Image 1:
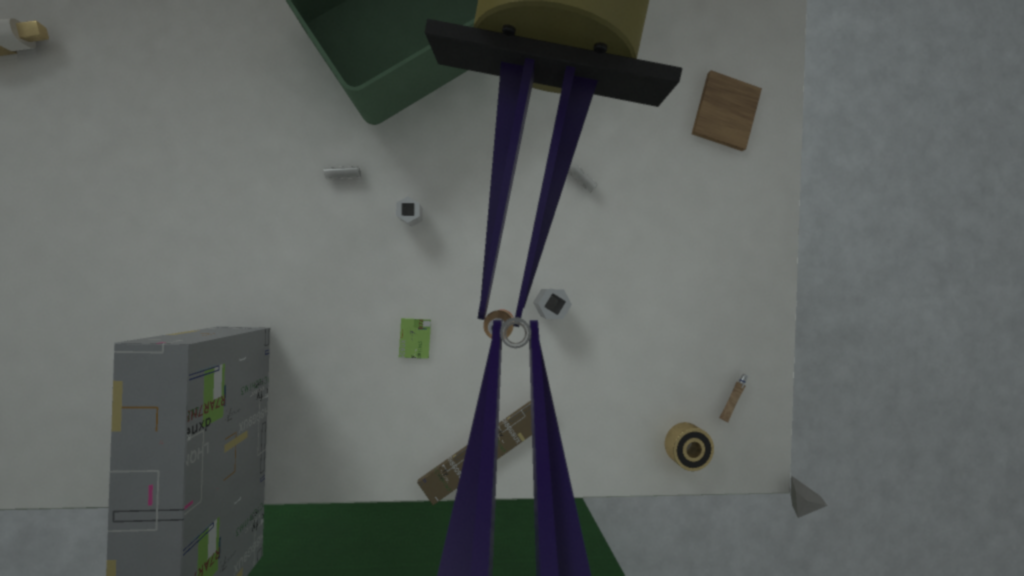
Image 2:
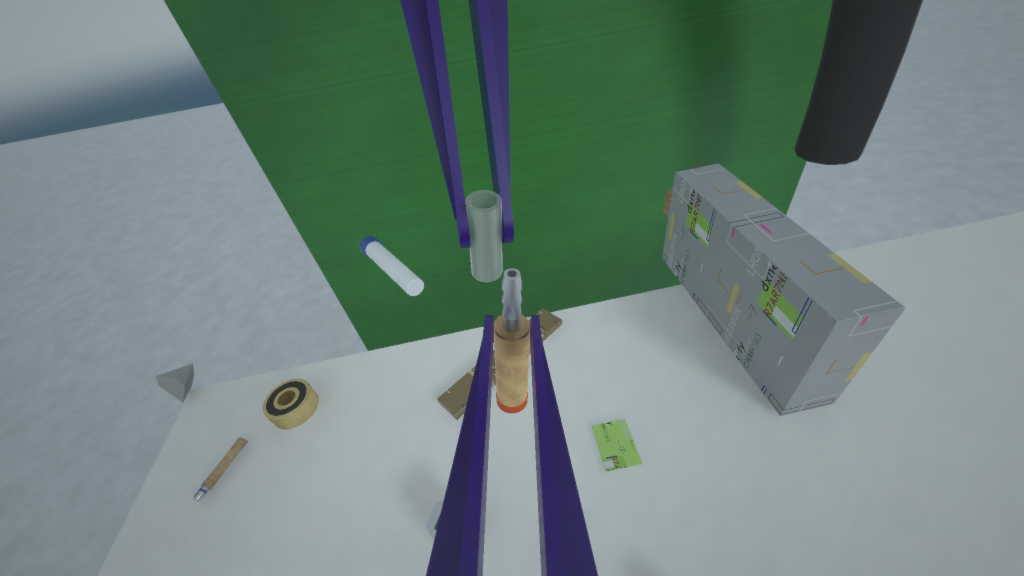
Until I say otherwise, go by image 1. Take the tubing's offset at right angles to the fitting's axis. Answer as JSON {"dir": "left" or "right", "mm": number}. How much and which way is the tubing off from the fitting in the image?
{"dir": "right", "mm": 7.3}
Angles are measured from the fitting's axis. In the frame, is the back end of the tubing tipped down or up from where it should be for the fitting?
up
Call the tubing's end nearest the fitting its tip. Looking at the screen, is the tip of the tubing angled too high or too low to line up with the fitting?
Too low
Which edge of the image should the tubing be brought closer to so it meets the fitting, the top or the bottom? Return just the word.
top
